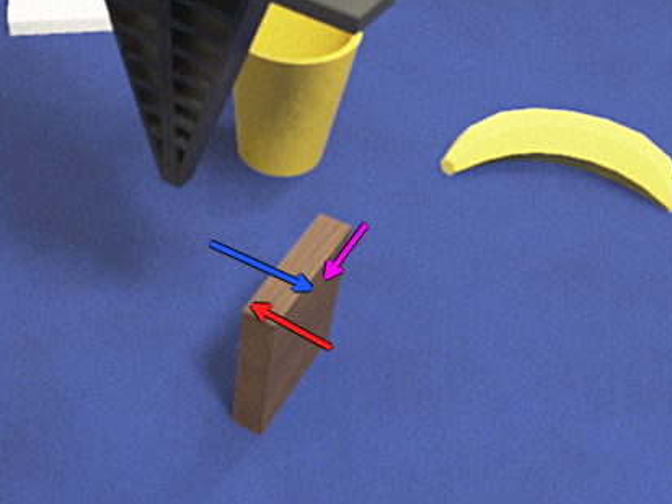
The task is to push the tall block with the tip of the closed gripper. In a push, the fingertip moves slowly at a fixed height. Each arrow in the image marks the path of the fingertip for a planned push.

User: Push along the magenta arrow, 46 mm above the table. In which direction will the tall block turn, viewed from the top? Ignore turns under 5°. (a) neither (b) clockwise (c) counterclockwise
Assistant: a
